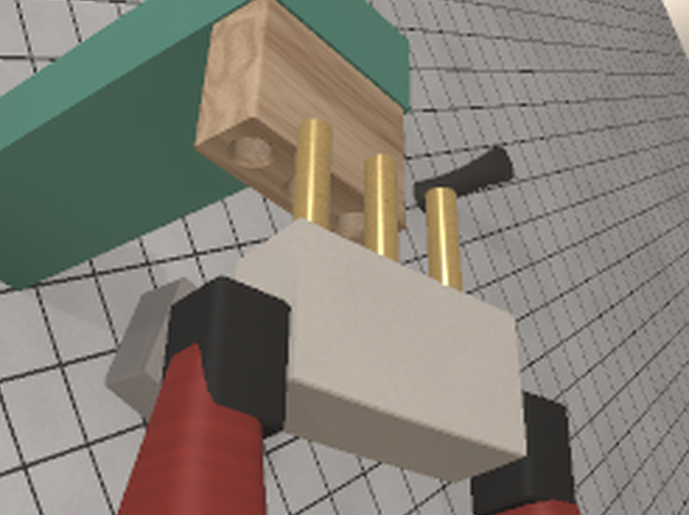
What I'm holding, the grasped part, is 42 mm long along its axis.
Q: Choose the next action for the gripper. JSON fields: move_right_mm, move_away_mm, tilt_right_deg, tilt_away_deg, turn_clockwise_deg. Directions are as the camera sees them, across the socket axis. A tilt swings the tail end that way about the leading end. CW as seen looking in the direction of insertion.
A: {"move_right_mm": -10.9, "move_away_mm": 9.2, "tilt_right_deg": 0, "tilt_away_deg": 2, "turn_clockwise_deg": 11}
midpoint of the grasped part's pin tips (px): (380, 164)
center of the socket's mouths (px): (305, 190)
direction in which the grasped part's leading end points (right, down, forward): [-0.01, -0.70, 0.71]
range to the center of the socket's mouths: 15.2 cm
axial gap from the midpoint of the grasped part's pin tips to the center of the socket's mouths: 1 mm
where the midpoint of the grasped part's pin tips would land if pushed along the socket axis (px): (380, 156)
